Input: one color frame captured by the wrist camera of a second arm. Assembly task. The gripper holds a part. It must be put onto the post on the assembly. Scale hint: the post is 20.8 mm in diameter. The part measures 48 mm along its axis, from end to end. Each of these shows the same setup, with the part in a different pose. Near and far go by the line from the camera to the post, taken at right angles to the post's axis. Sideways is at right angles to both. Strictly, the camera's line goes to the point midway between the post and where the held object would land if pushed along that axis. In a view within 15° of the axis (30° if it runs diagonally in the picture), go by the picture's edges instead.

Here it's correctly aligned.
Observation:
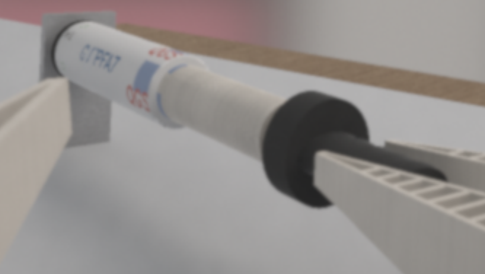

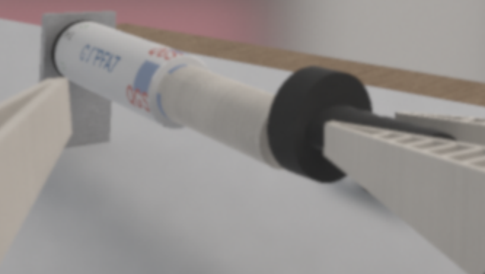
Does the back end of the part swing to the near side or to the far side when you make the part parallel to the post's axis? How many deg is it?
3° to the near side
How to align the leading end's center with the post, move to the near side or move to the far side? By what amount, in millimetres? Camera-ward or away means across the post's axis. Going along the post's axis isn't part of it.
4 mm to the far side
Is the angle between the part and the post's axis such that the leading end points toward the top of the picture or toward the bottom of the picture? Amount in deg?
3° down
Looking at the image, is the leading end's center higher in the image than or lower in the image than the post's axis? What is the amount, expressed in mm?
7 mm higher
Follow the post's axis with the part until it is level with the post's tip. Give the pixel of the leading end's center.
(284,110)

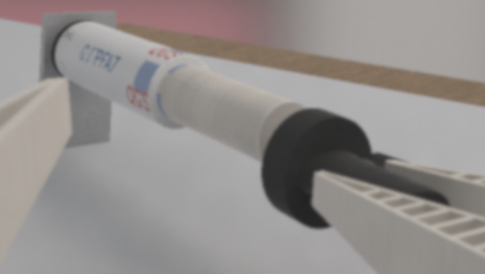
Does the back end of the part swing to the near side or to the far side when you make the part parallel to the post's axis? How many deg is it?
2° to the far side
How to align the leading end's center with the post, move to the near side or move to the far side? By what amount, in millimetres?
1 mm to the far side
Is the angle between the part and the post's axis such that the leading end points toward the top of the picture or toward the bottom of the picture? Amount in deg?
1° up
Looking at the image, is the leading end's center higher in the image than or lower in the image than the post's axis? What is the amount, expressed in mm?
5 mm lower
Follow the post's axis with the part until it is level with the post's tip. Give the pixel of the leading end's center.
(278,149)

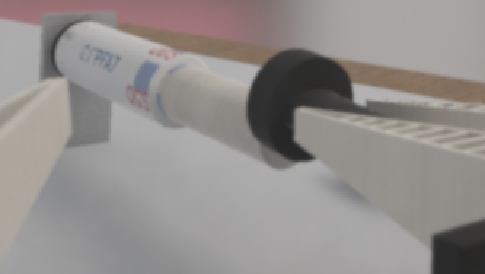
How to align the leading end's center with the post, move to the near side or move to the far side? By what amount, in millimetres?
5 mm to the far side
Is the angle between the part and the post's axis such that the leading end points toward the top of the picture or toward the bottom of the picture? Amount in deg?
4° up
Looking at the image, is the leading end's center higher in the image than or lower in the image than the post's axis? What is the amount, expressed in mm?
11 mm higher
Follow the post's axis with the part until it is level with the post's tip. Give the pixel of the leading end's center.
(286,97)

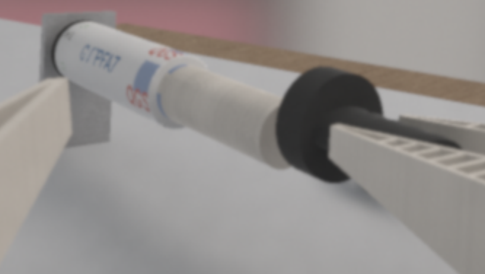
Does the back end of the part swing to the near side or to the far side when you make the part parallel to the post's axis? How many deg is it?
0°
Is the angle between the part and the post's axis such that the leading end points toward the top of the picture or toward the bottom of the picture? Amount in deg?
0°
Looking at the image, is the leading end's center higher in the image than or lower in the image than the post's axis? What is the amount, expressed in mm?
8 mm higher
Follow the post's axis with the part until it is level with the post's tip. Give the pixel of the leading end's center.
(293,109)

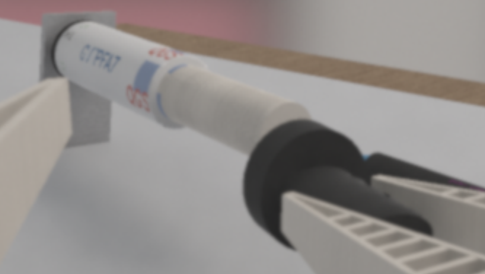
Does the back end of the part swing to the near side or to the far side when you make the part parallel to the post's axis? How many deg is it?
10° to the far side
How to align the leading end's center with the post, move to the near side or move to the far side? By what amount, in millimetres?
14 mm to the far side
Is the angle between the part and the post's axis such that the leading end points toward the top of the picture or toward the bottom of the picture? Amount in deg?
4° up
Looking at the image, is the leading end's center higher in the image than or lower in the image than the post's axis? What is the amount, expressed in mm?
10 mm lower
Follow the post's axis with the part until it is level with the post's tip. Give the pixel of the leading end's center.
(241,151)

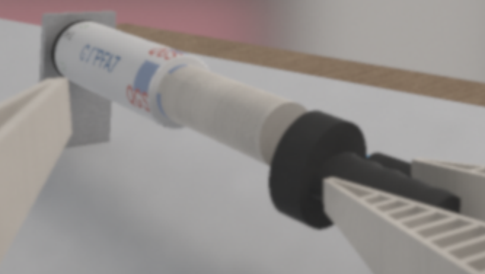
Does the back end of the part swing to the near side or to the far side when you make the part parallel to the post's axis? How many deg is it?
13° to the near side
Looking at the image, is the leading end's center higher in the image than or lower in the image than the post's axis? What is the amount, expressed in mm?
5 mm lower
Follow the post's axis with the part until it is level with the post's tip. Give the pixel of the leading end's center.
(283,153)

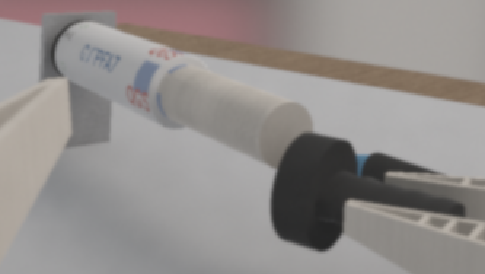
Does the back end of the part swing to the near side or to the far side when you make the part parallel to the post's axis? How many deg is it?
20° to the near side
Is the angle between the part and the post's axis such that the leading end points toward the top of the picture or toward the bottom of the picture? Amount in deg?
8° down
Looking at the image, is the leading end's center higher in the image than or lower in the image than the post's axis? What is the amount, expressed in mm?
12 mm lower
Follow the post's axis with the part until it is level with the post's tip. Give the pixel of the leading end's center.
(276,175)
